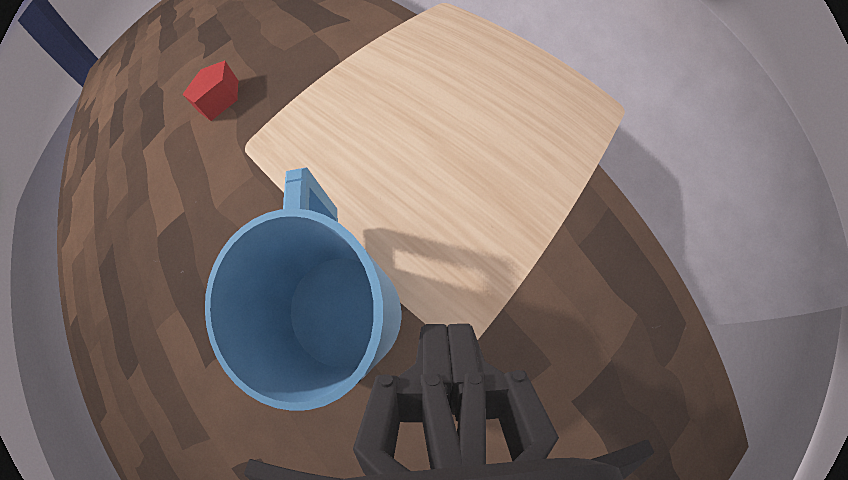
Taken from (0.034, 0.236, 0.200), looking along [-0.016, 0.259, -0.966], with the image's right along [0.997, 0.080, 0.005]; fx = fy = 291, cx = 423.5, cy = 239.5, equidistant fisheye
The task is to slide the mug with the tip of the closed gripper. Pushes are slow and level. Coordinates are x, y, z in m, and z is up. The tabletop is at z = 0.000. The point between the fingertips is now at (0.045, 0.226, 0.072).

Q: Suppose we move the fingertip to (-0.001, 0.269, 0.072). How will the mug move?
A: It slides, and turns counterclockwise by about 25° (seen from above).

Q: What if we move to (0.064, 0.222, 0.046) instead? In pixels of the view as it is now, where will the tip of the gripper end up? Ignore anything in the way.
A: (476, 346)

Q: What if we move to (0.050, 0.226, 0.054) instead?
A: (451, 339)

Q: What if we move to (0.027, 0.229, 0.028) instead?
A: (409, 327)

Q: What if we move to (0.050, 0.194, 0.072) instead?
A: (450, 410)
